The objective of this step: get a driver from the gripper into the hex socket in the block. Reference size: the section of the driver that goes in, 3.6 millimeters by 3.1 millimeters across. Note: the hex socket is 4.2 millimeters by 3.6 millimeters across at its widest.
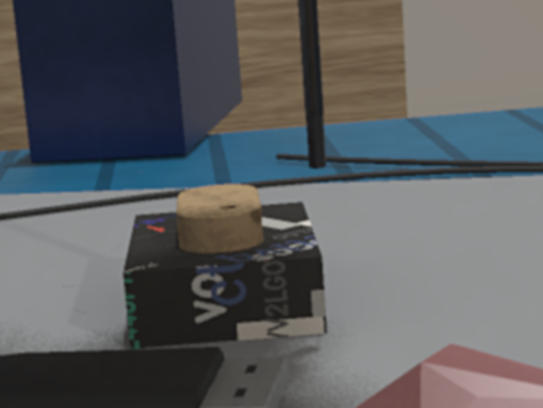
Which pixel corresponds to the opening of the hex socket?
(228, 207)
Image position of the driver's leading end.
(317, 167)
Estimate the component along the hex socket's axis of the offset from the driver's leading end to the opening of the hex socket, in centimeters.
1.1
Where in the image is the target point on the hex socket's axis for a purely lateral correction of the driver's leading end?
(224, 154)
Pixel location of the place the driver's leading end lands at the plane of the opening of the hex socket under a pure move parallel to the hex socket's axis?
(321, 224)
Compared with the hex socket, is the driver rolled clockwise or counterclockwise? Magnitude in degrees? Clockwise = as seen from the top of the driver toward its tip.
Can't tell exactly from this view: somewhere between 32 degrees clockwise and 4 degrees counterclockwise. I'd look again from closer, or from another side.
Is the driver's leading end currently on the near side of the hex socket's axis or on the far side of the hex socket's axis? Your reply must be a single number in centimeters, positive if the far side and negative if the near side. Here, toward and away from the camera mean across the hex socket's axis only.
-2.4
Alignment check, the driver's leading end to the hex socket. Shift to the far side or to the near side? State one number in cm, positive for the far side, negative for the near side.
2.4
